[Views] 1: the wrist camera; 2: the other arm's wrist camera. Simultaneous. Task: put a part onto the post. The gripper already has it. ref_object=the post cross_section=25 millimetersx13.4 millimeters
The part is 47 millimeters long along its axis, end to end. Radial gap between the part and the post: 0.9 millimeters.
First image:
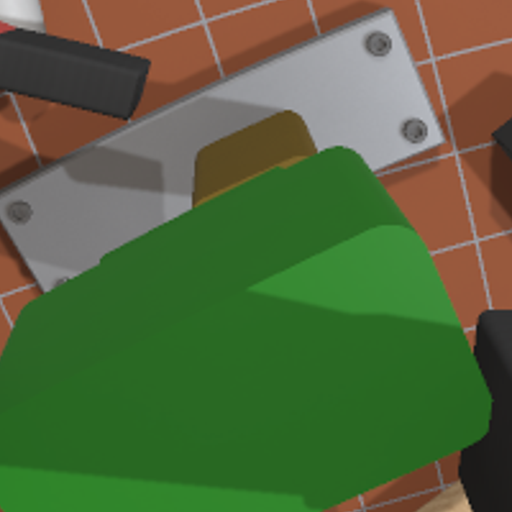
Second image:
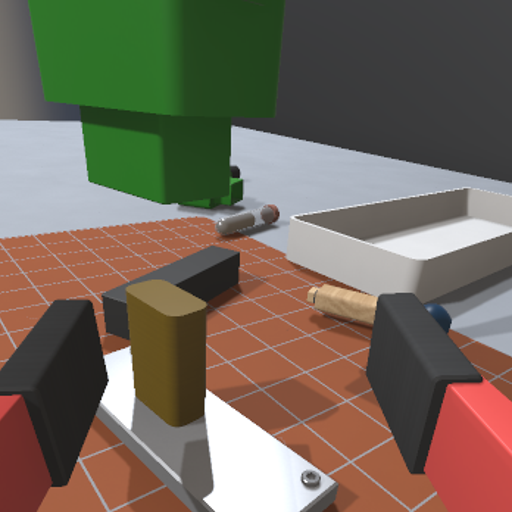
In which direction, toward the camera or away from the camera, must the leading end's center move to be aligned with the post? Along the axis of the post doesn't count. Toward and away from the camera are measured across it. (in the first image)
away
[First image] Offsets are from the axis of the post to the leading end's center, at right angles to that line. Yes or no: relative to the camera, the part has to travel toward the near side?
No
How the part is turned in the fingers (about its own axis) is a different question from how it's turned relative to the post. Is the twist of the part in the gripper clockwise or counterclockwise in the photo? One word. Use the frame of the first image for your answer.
counterclockwise
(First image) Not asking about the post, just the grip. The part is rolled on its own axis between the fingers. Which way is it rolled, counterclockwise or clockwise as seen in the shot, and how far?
Counterclockwise, 26.7°
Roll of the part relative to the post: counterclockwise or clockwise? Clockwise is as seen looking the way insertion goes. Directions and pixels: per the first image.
counterclockwise
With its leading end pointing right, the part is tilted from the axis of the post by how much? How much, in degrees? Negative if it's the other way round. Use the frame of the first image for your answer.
-1.2
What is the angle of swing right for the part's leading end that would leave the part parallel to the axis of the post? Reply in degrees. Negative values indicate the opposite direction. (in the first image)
1.2
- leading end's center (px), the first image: (217, 263)
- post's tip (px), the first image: (263, 210)
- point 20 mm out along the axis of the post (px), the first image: (269, 250)
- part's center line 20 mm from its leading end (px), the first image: (221, 321)
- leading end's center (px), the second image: (157, 188)
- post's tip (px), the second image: (165, 296)
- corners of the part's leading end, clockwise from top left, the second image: (86, 181), (152, 175), (232, 196), (164, 205)
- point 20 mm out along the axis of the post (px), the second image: (162, 224)
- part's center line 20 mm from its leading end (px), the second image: (152, 87)
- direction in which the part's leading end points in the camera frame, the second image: [-0.05, 0.87, 0.50]
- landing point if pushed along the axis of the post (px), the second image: (162, 309)
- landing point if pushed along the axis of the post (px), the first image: (217, 199)
